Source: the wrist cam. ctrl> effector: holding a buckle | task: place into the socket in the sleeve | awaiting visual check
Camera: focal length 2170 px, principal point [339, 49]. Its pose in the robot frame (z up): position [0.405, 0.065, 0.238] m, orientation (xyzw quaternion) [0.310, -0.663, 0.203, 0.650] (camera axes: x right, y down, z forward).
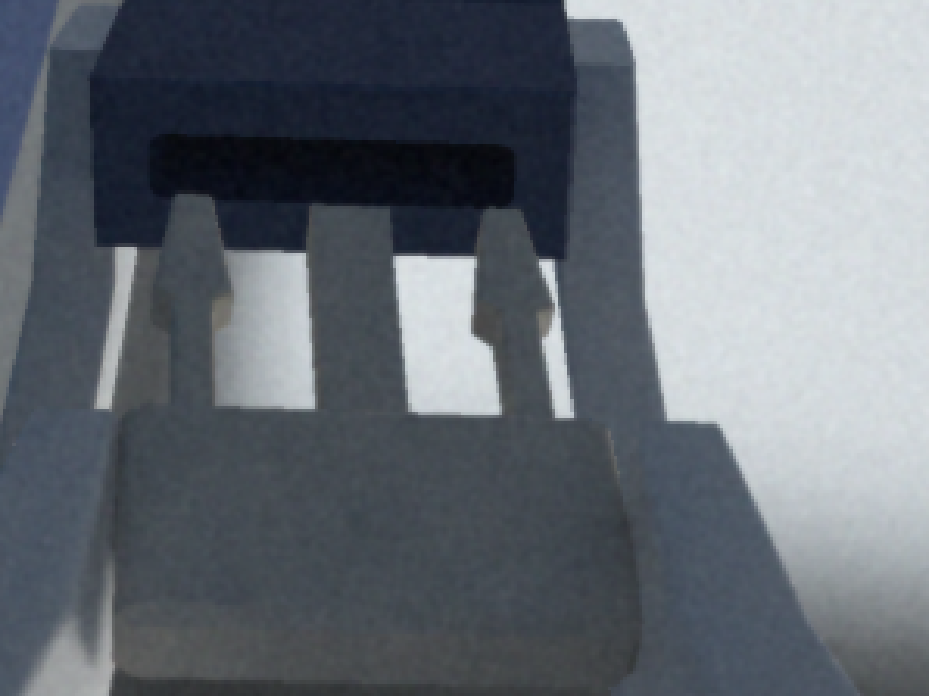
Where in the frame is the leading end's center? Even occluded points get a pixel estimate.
[346, 221]
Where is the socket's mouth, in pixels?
[331, 171]
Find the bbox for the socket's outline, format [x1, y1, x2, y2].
[147, 133, 516, 209]
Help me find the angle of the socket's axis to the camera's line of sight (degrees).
24
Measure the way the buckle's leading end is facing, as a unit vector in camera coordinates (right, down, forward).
[-0.06, -0.65, 0.76]
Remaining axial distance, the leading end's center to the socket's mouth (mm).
18 mm
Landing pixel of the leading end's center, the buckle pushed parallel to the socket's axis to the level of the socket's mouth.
[356, 129]
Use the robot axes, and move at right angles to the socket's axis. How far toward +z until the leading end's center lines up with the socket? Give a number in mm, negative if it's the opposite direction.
-2
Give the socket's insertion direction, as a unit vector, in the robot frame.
[-0.45, -0.89, -0.06]
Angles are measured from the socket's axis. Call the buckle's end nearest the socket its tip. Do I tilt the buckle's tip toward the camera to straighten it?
No.
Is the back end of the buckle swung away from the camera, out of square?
Yes
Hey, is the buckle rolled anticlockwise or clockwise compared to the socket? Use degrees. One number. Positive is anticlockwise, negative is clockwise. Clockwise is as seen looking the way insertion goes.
-6
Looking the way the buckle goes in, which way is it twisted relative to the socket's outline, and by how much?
Clockwise, 6°
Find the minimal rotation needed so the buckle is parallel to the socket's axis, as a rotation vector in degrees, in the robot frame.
[-7, 5, -19]
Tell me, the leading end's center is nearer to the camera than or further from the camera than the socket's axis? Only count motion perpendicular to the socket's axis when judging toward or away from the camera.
Nearer
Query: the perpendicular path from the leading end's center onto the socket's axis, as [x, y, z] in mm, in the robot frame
[-3.5, 1.9, -1.7]
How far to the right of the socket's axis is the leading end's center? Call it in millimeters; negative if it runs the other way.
2
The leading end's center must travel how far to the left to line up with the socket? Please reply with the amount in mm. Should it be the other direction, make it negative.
2
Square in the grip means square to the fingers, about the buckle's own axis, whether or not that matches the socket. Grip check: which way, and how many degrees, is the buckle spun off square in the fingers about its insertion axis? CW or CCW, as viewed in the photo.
CW 7°
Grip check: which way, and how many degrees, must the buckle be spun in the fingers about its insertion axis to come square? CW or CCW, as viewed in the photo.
CCW 7°
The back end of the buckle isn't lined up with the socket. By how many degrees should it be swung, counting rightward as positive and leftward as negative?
-8°
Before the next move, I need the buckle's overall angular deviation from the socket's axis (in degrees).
21
